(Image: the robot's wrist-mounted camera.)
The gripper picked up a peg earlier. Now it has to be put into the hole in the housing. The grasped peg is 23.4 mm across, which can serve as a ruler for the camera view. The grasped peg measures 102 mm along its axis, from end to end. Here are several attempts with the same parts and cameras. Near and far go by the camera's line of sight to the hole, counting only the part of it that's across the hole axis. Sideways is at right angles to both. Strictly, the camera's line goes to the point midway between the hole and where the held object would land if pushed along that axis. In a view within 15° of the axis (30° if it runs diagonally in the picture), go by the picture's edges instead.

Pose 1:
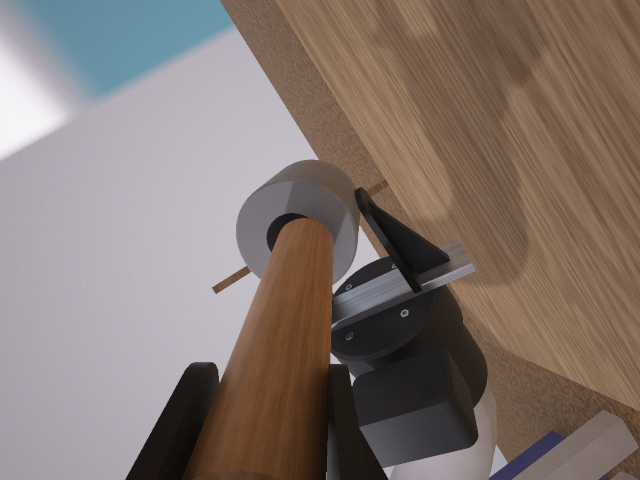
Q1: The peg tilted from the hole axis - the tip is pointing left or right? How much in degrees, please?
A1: left, 5 deg
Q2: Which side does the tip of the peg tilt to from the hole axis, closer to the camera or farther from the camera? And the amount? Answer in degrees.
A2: 0 deg
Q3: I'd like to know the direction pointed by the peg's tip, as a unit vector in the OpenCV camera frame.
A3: [0.06, -0.41, 0.91]

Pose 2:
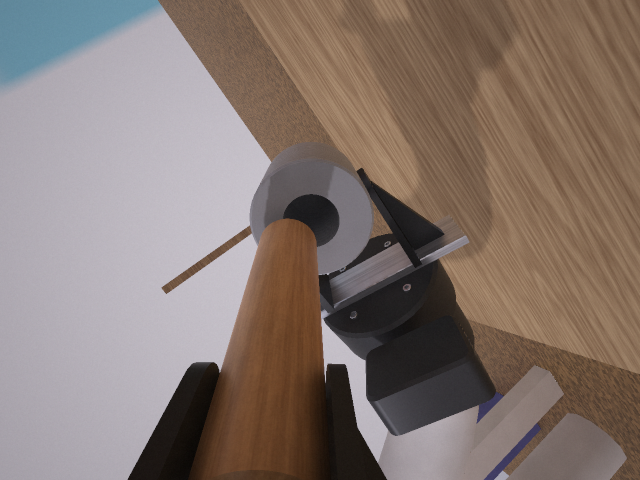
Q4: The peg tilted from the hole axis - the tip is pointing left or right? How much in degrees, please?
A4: 0 deg
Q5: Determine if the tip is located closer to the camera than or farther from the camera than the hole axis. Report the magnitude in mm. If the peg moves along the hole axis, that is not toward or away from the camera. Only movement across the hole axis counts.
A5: farther, 8.6 mm
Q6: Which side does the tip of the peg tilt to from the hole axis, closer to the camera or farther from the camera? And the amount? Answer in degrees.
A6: closer, 1 deg
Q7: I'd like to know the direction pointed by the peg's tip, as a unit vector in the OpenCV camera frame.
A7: [-0.03, -0.40, 0.91]

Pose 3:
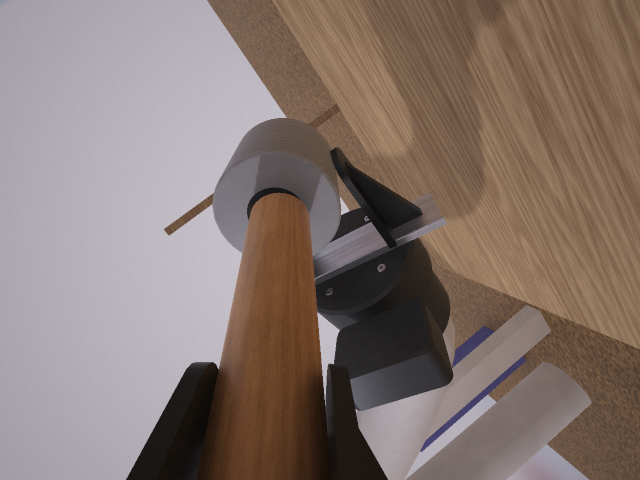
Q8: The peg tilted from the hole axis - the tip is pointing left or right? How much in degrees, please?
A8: left, 3 deg
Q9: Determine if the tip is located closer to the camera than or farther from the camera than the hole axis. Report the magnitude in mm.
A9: closer, 0.9 mm
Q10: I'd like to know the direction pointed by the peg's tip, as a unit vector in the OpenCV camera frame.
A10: [-0.06, -0.55, 0.84]

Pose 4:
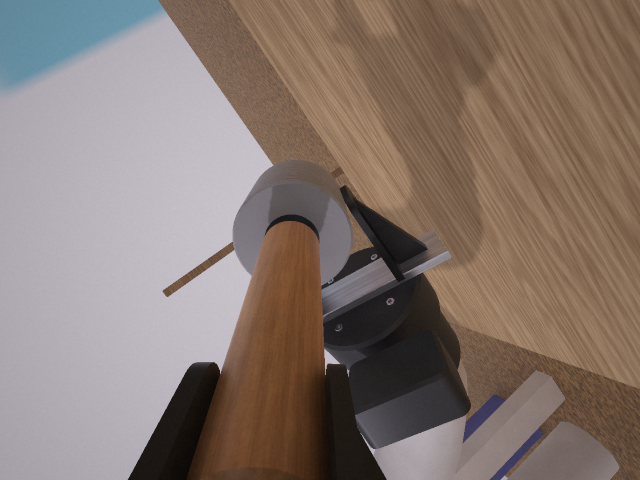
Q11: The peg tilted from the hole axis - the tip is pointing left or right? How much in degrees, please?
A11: 0 deg
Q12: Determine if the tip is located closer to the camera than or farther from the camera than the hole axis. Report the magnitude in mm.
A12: closer, 0.2 mm
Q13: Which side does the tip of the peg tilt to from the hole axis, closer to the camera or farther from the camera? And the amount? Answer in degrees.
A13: 0 deg
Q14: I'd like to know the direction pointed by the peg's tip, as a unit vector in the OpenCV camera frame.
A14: [-0.01, -0.39, 0.92]

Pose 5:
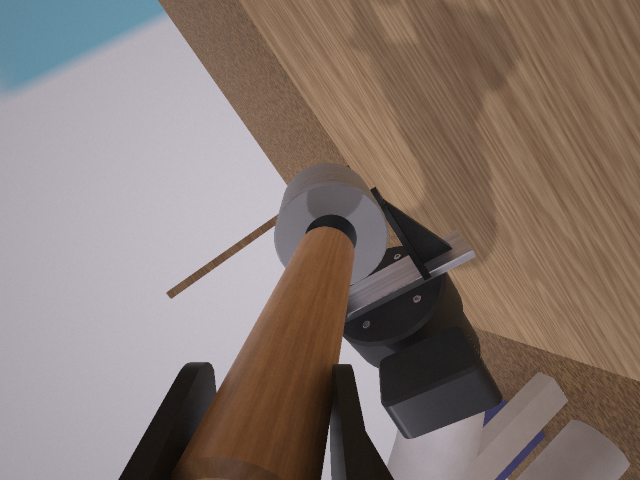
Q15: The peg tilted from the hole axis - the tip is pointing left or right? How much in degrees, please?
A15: right, 10 deg
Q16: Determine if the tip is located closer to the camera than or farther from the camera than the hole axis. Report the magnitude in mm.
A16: closer, 0.6 mm
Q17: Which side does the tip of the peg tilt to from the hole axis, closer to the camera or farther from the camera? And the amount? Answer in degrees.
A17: farther, 2 deg
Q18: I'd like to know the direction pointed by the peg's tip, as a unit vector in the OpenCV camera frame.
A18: [0.16, -0.36, 0.92]

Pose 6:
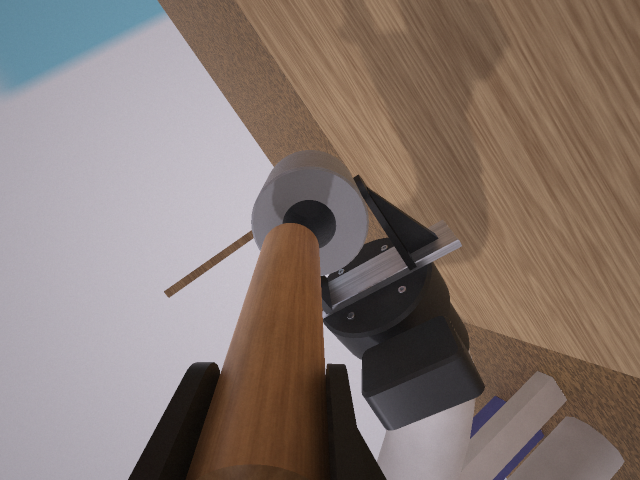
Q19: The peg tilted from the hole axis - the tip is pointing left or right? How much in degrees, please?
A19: 0 deg
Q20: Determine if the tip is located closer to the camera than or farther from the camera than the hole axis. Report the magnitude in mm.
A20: farther, 6.0 mm
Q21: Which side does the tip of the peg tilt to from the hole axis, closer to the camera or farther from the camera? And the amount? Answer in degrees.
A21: 0 deg
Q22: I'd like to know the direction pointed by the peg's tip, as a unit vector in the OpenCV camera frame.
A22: [-0.01, -0.38, 0.93]

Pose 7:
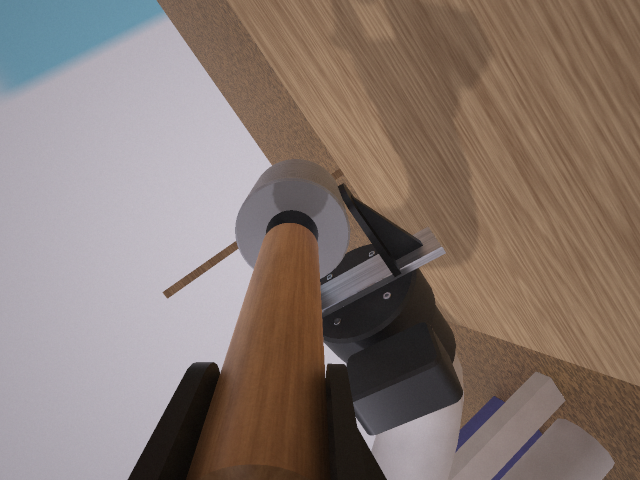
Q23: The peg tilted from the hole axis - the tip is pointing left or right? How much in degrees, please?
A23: 0 deg
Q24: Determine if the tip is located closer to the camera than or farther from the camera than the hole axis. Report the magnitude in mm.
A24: farther, 0.1 mm
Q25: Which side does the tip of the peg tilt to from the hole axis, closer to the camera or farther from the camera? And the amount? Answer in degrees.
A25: 0 deg
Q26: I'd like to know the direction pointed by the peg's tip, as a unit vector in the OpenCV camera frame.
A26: [-0.02, -0.38, 0.93]

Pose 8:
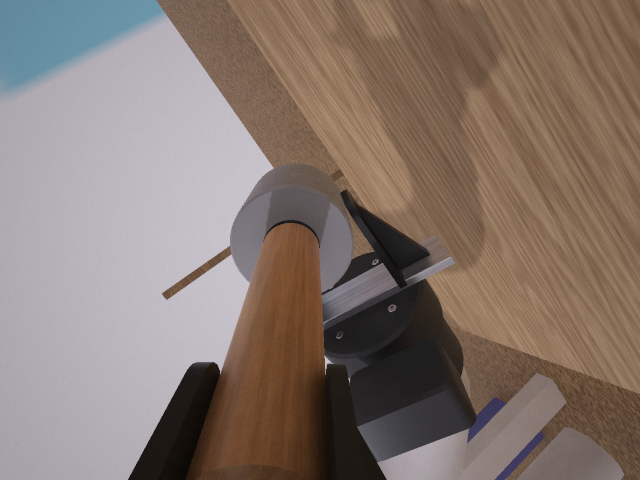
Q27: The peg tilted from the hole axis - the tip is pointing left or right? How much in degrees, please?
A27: 0 deg
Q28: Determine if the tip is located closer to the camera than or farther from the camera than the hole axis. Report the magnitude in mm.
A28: 0.0 mm
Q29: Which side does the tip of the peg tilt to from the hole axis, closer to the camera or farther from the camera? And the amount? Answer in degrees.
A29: 0 deg
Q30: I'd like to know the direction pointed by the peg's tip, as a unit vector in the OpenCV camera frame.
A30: [-0.01, -0.38, 0.93]
